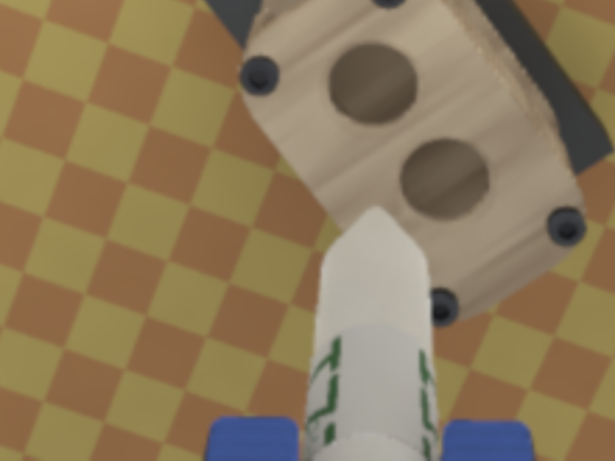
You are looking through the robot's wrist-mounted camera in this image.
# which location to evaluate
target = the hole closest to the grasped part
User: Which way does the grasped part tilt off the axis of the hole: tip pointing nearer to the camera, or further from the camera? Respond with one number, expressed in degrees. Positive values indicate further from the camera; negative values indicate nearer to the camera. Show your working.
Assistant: If it were straight, the grasped part would be seen about 33° from end-on
It's seen about 33° from end-on
Its back end leans 33 - 33 = 0°
Answer: 0

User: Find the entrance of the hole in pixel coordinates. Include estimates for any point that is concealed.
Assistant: (373, 89)

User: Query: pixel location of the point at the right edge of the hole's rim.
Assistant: (419, 90)

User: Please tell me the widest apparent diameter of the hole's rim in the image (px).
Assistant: 92

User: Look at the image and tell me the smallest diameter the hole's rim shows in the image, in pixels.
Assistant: 86

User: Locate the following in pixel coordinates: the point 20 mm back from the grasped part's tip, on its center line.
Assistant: (373, 326)

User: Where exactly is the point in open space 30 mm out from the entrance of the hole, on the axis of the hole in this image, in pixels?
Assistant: (369, 193)

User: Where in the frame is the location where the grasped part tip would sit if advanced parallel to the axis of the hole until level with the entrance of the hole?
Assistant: (378, 93)
